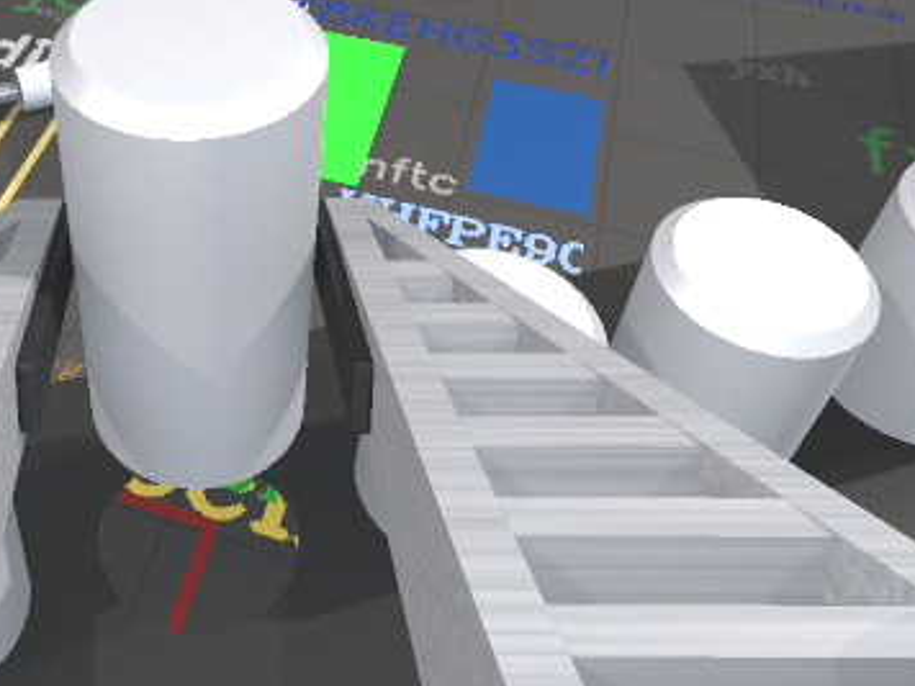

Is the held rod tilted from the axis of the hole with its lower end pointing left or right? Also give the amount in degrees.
Right, 1°

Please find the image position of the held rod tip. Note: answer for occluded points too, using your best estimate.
(197, 407)

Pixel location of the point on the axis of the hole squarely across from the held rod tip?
(198, 451)

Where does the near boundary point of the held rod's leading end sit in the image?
(197, 483)

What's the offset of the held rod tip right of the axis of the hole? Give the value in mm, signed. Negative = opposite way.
-0.1

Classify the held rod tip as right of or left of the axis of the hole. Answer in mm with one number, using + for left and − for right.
0.1

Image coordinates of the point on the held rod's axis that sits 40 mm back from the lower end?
(189, 111)

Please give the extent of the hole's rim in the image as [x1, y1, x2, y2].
[99, 449, 298, 633]

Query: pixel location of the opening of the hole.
(198, 535)

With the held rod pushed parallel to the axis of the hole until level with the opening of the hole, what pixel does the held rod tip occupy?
(197, 492)

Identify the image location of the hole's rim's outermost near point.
(198, 633)

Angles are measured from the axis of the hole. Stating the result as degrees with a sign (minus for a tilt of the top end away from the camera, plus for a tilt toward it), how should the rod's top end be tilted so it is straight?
+2°

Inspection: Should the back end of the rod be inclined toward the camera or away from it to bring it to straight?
The back end should be inclined 2° toward the camera.

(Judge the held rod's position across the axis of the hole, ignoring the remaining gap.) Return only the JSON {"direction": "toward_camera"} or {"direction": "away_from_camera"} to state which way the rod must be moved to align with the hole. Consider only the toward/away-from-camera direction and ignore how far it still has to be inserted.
{"direction": "toward_camera"}

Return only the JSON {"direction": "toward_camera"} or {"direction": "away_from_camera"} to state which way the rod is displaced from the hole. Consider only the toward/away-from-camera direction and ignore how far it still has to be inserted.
{"direction": "away_from_camera"}

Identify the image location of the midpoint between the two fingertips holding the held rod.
(193, 225)
